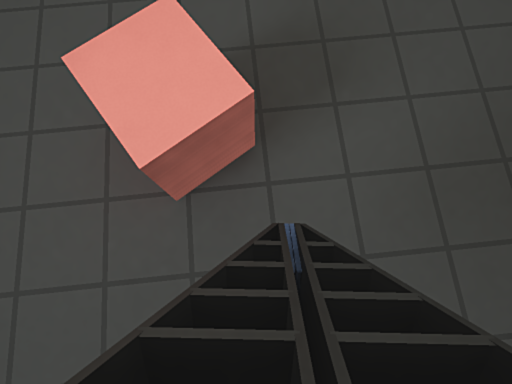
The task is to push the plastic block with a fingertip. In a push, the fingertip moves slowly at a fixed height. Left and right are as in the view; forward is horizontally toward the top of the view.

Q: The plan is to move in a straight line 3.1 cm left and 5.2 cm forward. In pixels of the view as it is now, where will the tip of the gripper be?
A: (202, 100)

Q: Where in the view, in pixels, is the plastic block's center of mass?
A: (173, 108)

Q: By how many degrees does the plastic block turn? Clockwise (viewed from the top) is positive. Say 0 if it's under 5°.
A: -10

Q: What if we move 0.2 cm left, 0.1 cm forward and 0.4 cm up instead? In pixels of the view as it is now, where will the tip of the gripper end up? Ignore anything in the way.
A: (283, 237)

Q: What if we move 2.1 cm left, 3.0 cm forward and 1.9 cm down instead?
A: (231, 172)

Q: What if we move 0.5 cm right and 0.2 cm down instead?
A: (303, 241)

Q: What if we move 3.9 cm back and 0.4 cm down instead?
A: (289, 369)

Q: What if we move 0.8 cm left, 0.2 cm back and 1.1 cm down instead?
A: (262, 249)

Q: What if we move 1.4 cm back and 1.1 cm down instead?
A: (285, 282)
